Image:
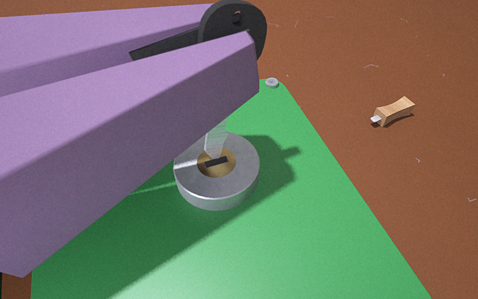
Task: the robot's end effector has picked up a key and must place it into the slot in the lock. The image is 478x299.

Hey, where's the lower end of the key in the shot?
x=214, y=156
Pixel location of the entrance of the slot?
x=216, y=161
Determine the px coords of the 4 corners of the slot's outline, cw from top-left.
x=204, y=161, x=226, y=155, x=228, y=161, x=206, y=168
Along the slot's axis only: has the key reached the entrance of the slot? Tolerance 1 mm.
Yes
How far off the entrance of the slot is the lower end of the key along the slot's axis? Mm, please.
0.6 mm
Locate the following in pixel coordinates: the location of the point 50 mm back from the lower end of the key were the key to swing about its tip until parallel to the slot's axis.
x=198, y=23
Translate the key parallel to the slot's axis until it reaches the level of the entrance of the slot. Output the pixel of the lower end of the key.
x=214, y=157
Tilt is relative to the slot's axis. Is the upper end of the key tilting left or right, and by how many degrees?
Right, 12 degrees
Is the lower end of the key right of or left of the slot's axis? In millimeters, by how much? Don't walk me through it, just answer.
Left, 0.4 mm
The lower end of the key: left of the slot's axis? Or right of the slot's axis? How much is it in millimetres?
Left, 0.4 mm
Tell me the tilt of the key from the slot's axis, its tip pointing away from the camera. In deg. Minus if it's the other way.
-12
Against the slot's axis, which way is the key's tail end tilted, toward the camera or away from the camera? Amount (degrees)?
Away, 12°
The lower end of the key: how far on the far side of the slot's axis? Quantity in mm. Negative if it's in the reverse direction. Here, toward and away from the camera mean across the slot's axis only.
1.9
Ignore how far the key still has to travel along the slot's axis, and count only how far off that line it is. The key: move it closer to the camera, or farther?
Closer
